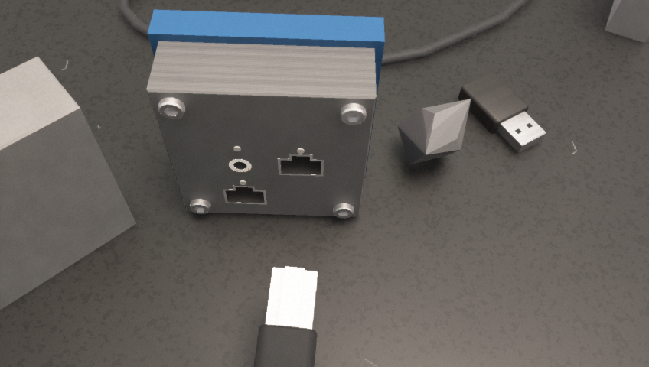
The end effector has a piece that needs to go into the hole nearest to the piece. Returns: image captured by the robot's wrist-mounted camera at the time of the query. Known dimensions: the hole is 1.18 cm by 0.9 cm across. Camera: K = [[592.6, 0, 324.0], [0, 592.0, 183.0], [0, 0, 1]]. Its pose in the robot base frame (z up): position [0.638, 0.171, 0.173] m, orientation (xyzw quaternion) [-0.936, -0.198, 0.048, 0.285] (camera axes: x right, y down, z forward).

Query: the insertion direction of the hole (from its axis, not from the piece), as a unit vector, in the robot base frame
[-0.38, 0.93, 0.00]
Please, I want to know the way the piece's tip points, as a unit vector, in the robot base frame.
[-0.31, 0.93, 0.20]
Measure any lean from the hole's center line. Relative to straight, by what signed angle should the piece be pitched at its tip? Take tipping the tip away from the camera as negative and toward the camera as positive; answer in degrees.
-11.5°
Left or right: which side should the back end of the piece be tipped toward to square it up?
Right
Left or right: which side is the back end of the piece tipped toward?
Left
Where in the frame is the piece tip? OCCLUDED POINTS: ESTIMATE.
(295, 272)
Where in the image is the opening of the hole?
(300, 167)
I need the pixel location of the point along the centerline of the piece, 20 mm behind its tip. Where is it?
(286, 350)
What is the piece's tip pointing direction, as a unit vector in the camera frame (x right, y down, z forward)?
[0.09, -0.92, 0.38]
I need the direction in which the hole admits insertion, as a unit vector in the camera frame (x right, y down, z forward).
[0.02, -0.83, 0.55]
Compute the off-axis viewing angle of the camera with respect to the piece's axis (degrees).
76.5 deg
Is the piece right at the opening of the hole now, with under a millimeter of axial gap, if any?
No
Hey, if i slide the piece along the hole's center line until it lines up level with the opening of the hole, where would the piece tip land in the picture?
(301, 167)
